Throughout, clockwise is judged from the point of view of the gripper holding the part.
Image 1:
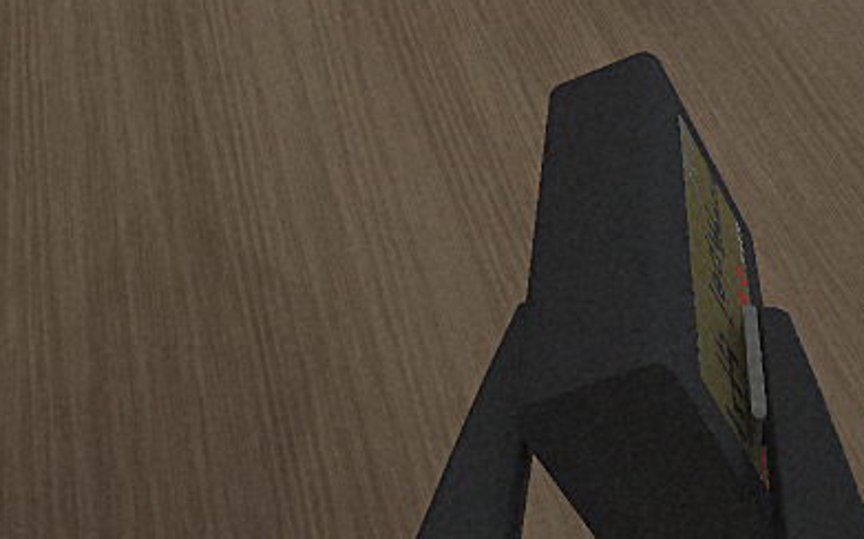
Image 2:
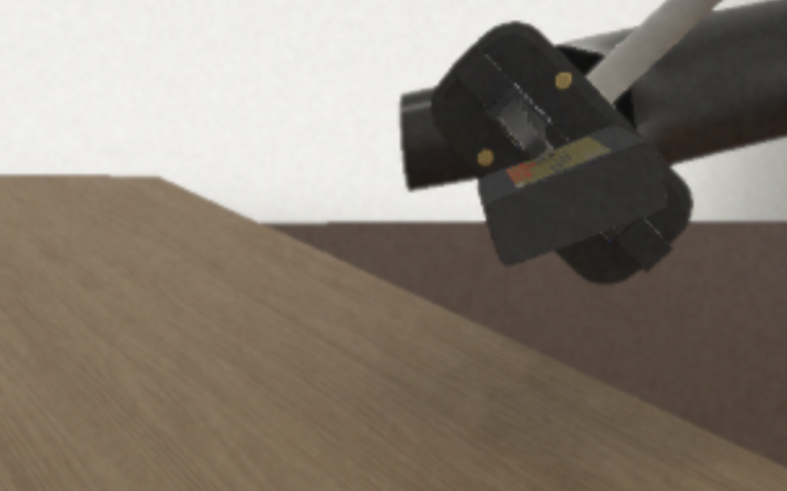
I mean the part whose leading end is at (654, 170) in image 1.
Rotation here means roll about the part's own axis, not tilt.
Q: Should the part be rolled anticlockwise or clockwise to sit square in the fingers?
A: Clockwise
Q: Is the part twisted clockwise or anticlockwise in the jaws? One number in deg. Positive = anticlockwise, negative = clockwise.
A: 25
